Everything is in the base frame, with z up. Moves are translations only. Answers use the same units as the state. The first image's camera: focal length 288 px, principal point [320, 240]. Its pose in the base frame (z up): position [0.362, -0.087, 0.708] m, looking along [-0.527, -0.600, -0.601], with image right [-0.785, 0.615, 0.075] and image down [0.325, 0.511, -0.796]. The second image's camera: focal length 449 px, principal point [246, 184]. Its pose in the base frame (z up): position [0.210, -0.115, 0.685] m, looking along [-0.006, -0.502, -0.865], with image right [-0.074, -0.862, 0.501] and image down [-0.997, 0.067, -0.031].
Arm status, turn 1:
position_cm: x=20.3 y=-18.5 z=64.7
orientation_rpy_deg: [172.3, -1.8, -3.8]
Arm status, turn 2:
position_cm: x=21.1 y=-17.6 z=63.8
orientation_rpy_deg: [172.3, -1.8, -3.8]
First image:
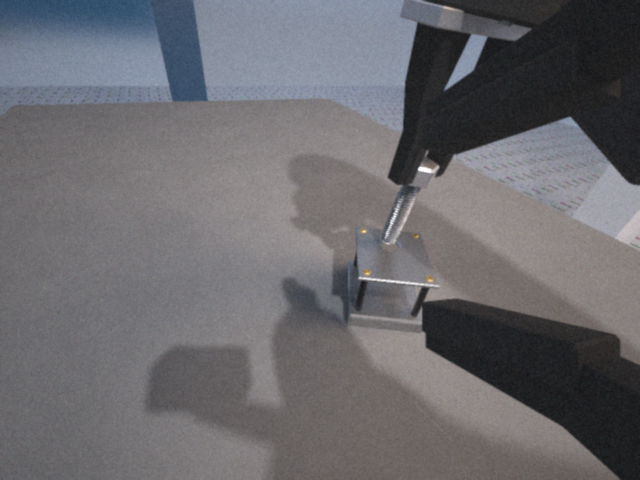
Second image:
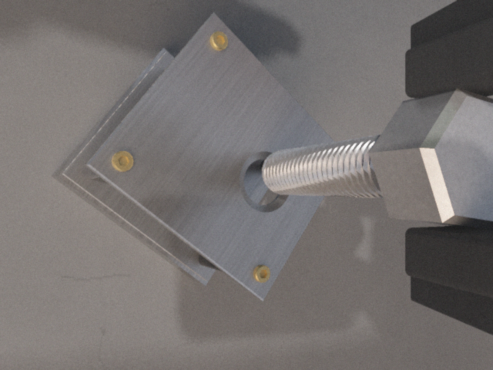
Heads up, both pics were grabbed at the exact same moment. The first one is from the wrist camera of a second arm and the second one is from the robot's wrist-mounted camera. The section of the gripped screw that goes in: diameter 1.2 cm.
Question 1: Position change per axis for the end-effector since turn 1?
x=0.8 y=0.9 z=-0.9
